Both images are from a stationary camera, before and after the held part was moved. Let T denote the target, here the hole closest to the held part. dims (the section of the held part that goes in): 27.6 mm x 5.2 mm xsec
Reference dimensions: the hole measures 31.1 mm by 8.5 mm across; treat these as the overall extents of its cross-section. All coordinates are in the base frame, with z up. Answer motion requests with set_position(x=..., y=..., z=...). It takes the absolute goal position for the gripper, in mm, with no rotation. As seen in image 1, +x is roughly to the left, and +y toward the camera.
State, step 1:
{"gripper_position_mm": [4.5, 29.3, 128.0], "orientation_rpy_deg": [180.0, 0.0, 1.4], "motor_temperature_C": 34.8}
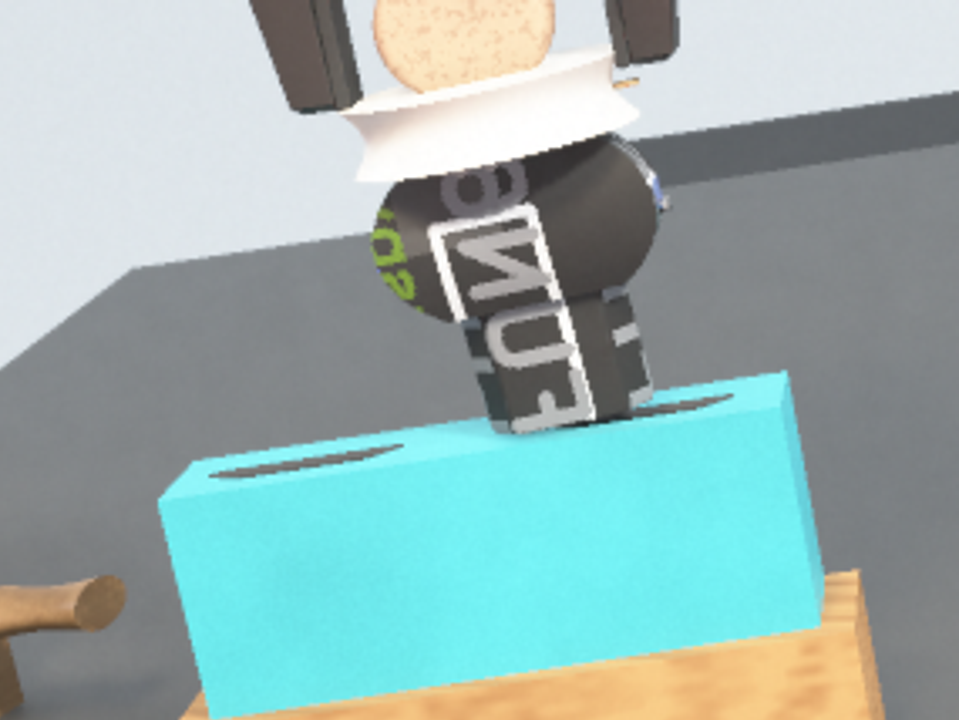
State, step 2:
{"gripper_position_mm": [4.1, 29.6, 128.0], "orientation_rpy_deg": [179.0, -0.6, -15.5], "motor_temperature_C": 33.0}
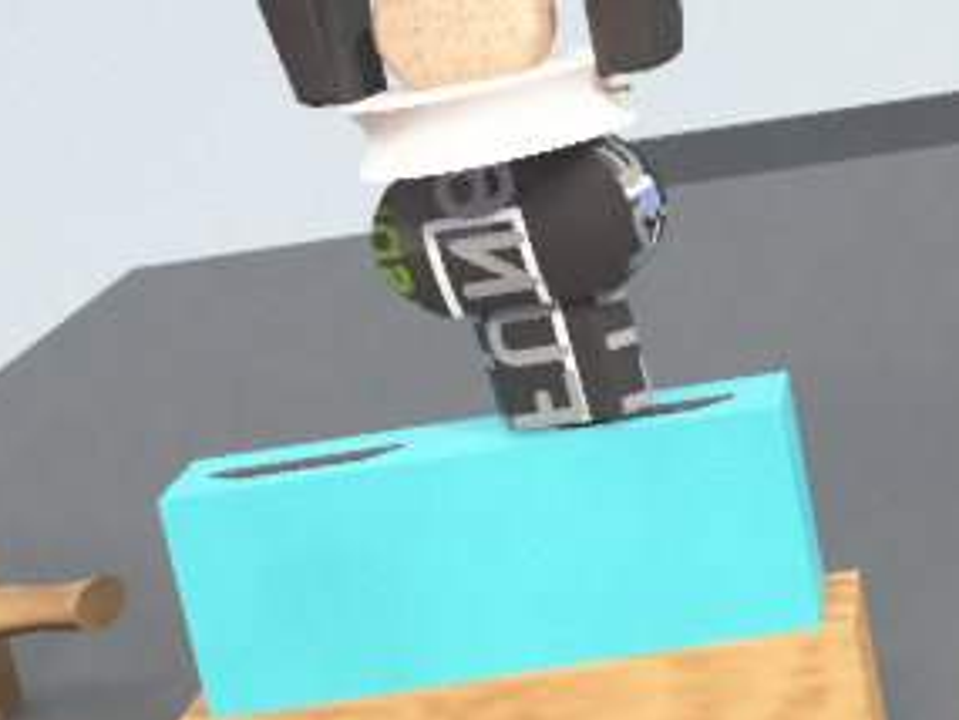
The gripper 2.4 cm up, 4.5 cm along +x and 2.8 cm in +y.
set_position(x=49.1, y=57.6, z=152.0)
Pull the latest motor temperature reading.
33.0 C
